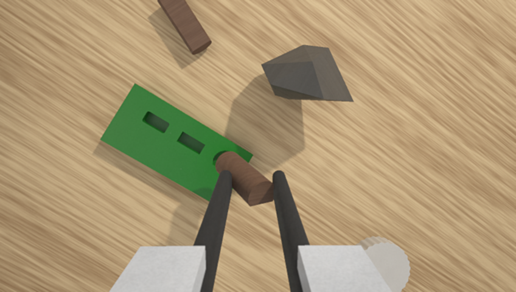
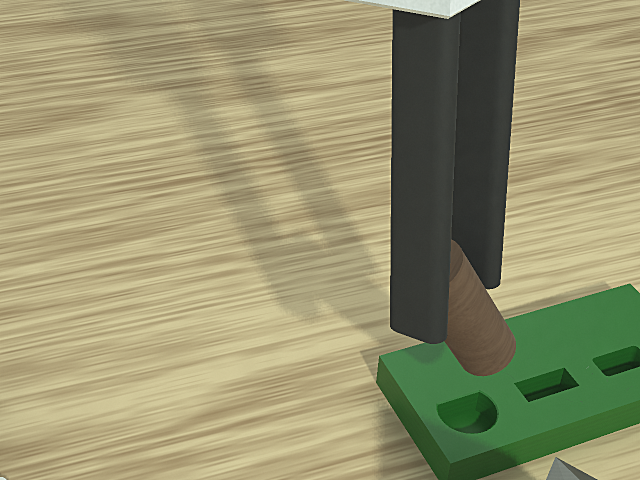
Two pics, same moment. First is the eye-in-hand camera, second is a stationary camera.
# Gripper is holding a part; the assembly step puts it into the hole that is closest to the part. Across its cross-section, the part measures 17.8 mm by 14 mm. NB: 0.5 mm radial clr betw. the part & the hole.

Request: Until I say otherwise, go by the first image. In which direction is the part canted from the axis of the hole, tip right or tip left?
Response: left
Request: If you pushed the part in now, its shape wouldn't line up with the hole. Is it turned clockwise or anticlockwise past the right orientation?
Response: It's turned anticlockwise past it.
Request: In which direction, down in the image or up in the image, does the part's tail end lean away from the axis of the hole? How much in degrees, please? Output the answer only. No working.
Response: 17.4° down
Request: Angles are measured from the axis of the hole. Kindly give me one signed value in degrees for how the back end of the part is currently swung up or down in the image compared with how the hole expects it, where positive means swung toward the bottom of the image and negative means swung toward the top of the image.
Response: +17.4°
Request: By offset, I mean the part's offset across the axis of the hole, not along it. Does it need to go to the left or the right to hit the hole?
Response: left
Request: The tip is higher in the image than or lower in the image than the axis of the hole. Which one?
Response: higher
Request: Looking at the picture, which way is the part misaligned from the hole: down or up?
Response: Up
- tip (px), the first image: [227, 163]
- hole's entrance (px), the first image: [224, 163]
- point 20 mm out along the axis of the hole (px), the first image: [224, 166]
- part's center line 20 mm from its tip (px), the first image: [241, 176]
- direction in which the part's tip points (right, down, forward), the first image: [-0.51, -0.34, 0.79]
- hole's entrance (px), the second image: [467, 409]
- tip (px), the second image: [486, 349]
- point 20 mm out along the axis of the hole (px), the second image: [476, 365]
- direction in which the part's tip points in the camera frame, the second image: [0.44, 0.58, 0.69]
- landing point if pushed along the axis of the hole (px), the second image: [472, 418]
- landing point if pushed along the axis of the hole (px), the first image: [227, 159]
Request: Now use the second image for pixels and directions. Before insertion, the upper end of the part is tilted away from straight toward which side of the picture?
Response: Left
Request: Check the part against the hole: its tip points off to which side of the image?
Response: Right
